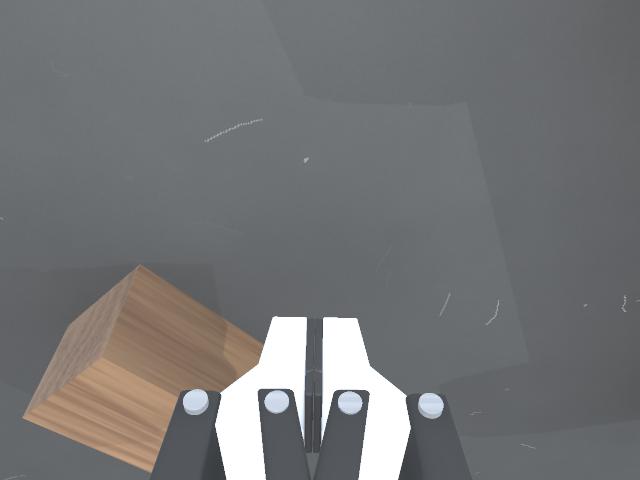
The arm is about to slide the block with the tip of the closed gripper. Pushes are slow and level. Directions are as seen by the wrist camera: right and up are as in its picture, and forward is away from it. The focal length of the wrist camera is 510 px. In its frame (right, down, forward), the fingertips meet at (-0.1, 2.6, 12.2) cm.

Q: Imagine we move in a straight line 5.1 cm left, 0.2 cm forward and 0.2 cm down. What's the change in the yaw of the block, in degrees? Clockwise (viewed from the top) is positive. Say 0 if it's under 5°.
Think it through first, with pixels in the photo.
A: The push goes from (314, 349) to (104, 355).
In the photo, it goes mostly left.
The center of mass is at (160, 380). Projected to the push's height, it's at (152, 408).
The push's line passes above the center of mass.
Pushing left, above the center of mass, turns it counterclockwise.
Answer: -37

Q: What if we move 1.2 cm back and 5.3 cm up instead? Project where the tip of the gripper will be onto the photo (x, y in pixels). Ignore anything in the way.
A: (313, 116)

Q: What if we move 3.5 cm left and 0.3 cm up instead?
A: (168, 336)

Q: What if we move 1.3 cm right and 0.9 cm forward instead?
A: (365, 342)

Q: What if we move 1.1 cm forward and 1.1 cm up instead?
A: (314, 296)

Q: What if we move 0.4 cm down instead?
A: (314, 368)
